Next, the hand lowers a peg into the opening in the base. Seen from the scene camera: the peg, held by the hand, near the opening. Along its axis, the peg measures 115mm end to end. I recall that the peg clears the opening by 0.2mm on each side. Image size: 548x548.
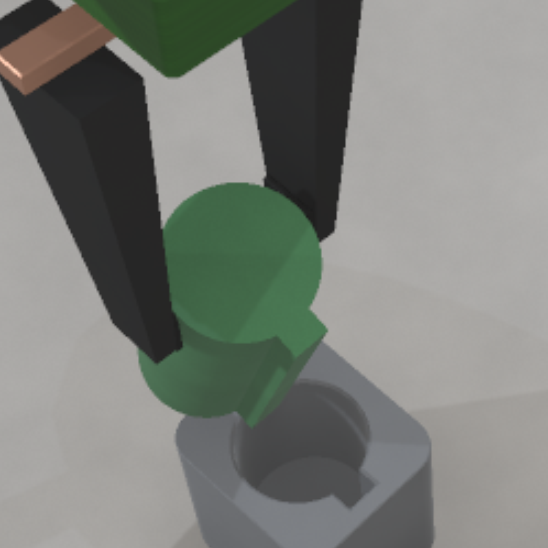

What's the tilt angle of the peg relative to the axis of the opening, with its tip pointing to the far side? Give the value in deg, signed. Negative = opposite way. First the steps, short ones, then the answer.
Tip at (206, 351)
50 mm back along its center line: (219, 317)
If it were straight, that would be at (185, 261)
The difference has a component of 54.2 px to the near side
At about 3.04 px/mm, that's 54.2 / 3.04 = 17.8 mm
Its top leans asin(17.8 / 50) = 21° that way, so its tip points to the far side
Final answer: 21

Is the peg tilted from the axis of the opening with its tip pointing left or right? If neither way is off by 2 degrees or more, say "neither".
Left

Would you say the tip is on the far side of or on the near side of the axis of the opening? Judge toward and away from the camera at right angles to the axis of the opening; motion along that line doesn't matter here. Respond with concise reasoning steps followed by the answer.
Tip at (206, 351), opening at (300, 440)
Gap along the axis ≈ 19.1 mm
Pushed straight in, it lands at (213, 382)
Its miss has a component of 74.3 px to the far side
Scale that way ≈ 2.87 px/mm
Offset = 74.3 / 2.87 = 25.9 mm
Final answer: Far side

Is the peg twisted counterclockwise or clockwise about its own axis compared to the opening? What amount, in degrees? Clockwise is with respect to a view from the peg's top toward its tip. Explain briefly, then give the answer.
Across its tip, its midline runs from (154, 293) to (257, 409)
Matched to the opening, that would run from (152, 294) to (259, 408)
So it's rolled about 2° clockwise
Final answer: Clockwise, 2 degrees
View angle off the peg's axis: 12 degrees
